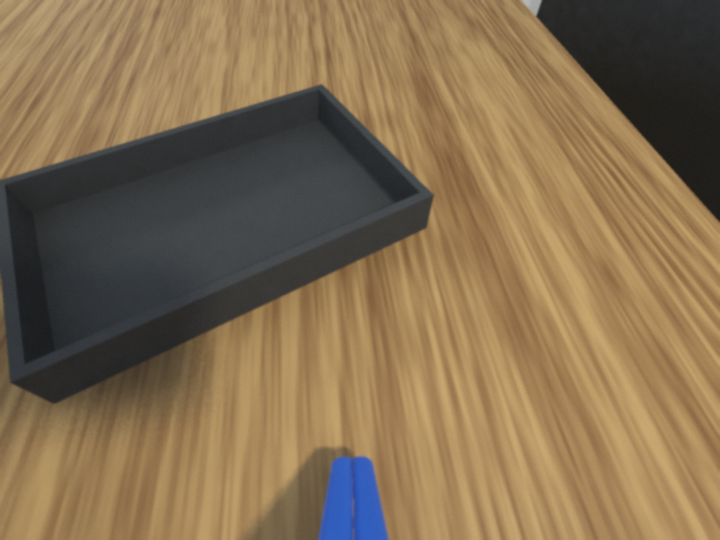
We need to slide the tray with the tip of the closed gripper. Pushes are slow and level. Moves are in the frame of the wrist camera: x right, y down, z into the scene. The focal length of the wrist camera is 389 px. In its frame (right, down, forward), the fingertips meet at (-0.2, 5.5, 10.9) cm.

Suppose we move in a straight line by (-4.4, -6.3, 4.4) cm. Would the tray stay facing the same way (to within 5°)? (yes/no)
yes
